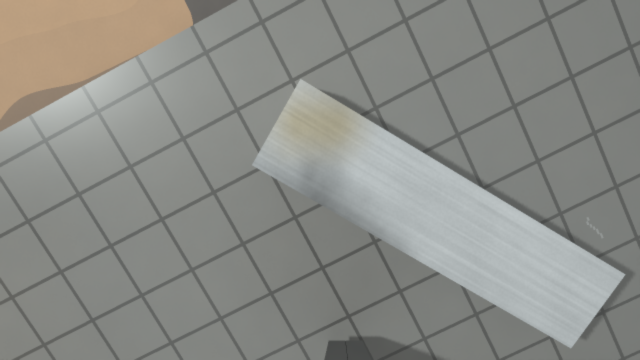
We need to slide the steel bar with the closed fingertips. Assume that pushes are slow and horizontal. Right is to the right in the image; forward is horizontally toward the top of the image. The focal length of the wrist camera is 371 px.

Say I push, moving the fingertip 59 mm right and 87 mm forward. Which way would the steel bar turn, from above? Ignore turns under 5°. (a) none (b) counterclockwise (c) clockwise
b
